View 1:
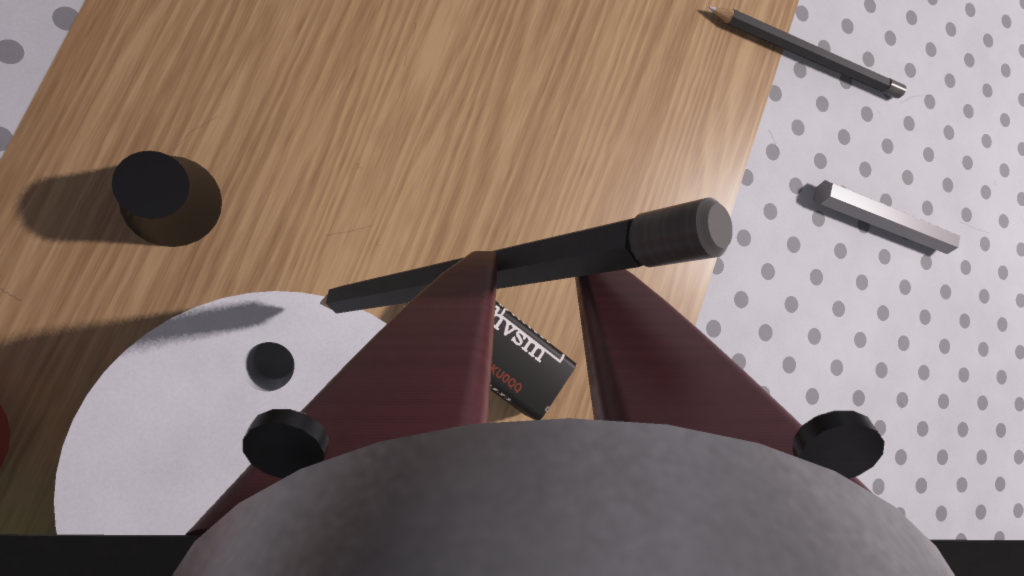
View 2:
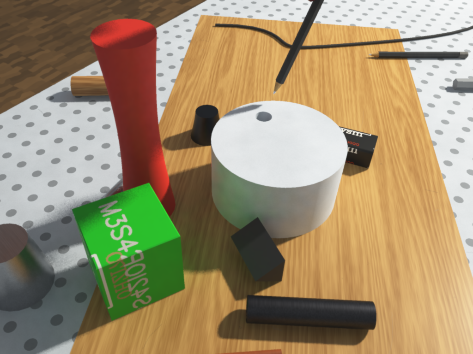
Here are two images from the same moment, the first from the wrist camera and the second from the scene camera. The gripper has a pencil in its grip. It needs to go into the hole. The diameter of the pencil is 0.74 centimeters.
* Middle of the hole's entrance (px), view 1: (268, 366)
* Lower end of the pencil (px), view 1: (321, 303)
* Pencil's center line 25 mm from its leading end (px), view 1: (363, 294)
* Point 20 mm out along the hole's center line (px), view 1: (262, 373)
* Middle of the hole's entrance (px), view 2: (263, 116)
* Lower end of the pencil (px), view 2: (273, 93)
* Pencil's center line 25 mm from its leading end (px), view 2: (286, 66)
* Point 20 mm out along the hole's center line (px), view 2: (265, 95)
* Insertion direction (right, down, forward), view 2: [-0.02, 0.72, 0.69]
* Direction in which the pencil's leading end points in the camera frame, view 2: [-0.36, 0.77, 0.53]
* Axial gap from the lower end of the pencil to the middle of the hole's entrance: 8.2 mm
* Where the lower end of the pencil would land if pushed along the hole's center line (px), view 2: (272, 102)
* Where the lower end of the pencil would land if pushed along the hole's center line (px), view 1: (320, 303)
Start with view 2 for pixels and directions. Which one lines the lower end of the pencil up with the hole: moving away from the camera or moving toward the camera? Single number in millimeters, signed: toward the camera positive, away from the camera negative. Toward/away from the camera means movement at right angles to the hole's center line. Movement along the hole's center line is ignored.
20.9
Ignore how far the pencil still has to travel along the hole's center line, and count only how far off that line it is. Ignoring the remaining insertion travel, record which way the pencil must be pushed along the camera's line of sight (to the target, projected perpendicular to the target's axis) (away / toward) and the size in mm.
Toward, 20.9 mm
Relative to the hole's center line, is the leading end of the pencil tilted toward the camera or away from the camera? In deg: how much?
Toward, 12°
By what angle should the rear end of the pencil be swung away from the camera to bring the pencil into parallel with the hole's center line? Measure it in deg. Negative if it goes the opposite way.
-12
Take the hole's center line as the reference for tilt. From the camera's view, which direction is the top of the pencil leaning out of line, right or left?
Right
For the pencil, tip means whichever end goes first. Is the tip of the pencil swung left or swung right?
It's swung left.
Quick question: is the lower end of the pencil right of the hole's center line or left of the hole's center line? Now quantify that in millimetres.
Right, 6.4 mm
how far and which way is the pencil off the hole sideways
6.4 mm right
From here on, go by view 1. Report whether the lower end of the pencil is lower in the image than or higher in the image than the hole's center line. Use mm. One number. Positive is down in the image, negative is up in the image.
-17.3
